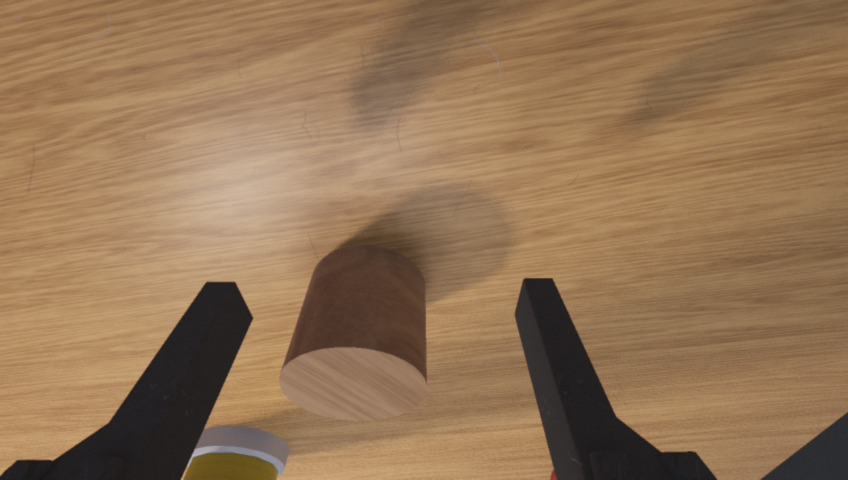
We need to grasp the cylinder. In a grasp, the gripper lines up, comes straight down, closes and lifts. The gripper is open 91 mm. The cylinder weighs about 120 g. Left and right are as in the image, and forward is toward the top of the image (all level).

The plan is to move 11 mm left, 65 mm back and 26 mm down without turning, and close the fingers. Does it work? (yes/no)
yes

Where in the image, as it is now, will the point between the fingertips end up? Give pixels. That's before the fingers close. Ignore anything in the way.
(374, 344)

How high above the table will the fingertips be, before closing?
37 mm
